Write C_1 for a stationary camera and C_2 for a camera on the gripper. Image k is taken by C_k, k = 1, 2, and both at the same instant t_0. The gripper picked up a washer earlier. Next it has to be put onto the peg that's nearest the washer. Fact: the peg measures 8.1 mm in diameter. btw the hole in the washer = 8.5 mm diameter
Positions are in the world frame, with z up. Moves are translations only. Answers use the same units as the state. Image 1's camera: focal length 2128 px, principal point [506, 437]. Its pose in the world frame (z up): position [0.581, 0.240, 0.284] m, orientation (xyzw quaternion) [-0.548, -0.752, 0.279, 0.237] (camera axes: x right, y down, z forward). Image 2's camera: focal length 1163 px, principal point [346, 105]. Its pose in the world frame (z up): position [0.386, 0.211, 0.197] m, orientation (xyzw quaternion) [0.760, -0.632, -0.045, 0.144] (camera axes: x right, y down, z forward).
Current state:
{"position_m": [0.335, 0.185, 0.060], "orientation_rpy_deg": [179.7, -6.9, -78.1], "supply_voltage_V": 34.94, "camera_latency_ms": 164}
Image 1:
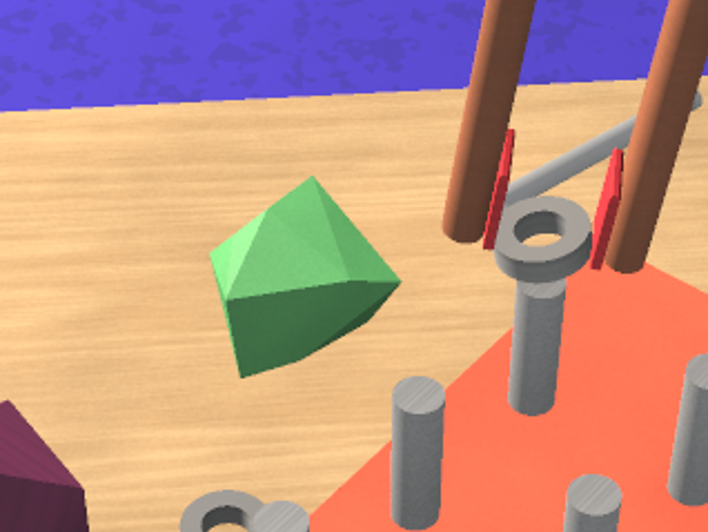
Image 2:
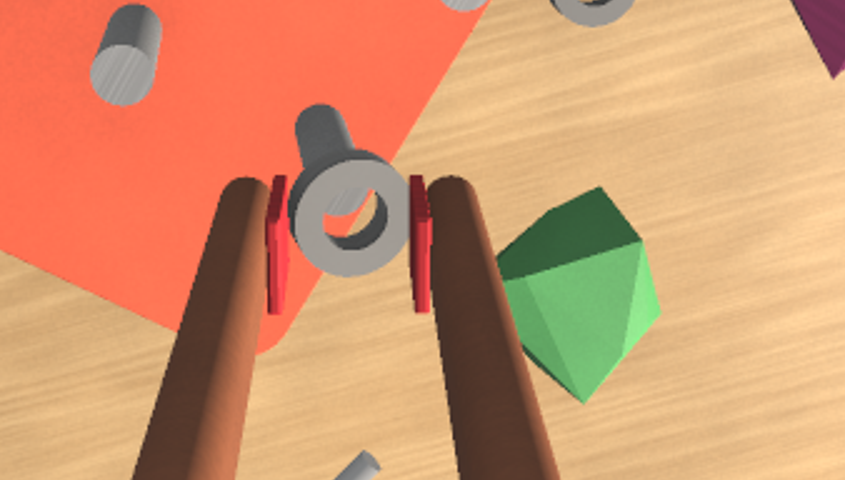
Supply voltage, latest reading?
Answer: 34.94 V

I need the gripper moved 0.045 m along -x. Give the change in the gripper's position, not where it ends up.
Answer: [-0.045, 0.000, 0.000]

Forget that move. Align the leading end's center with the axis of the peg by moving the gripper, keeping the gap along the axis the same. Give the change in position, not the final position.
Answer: [0.000, 0.000, 0.000]
